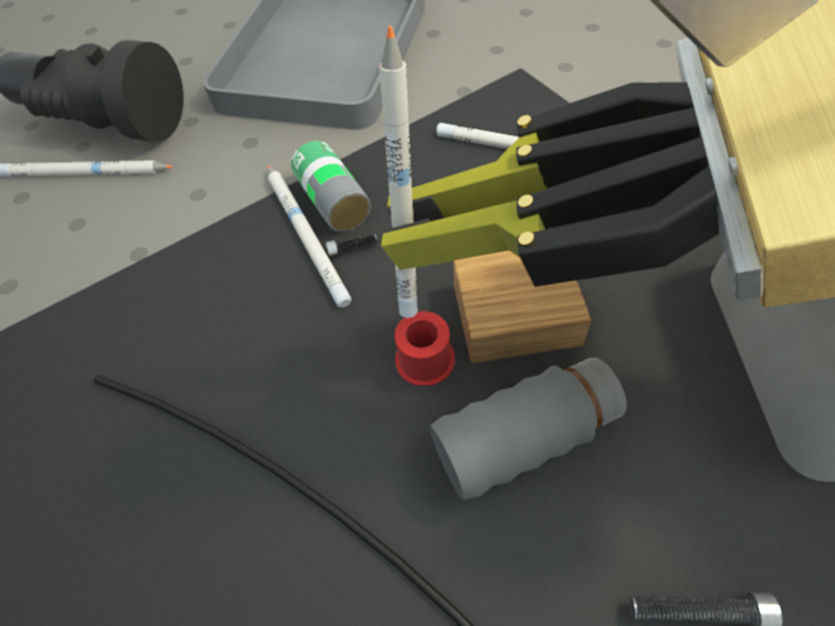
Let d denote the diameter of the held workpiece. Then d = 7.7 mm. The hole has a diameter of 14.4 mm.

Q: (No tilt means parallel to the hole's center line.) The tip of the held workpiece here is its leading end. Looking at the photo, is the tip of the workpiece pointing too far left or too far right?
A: It's pointing too far left.
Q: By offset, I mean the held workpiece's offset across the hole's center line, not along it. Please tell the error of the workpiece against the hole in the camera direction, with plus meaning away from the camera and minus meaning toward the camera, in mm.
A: +2.3 mm
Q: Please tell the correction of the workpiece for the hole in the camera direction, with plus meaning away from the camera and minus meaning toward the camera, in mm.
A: -2.3 mm
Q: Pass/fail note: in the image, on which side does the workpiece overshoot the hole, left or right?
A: Left
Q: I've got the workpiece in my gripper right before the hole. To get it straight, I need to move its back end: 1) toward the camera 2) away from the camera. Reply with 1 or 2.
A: 1
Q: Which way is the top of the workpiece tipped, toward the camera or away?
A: away
